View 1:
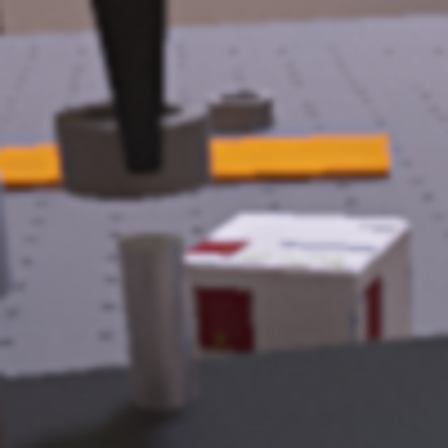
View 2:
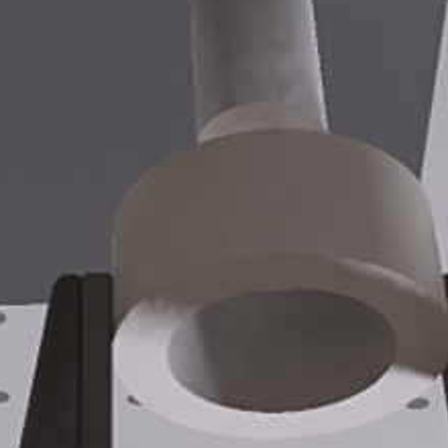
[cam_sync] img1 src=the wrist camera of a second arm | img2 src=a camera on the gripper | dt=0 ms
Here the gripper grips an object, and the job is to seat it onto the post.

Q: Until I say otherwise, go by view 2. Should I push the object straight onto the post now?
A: Yes. It's lined up and straight, so guide it straight on.
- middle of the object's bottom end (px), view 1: (138, 183)
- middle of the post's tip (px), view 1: (150, 240)
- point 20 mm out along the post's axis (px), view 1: (139, 123)
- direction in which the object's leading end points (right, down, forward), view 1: [0.03, 0.91, 0.42]
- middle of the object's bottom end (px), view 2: (271, 229)
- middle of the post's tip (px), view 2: (262, 145)
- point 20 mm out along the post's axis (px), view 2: (278, 342)
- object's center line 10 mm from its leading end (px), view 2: (279, 333)
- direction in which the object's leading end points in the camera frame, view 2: [0.00, -0.74, 0.67]
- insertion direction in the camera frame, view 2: [0.00, -0.74, 0.67]
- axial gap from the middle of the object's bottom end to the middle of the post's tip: 9.9 mm
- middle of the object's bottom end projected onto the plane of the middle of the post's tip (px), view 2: (263, 137)
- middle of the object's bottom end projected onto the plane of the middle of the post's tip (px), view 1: (143, 240)
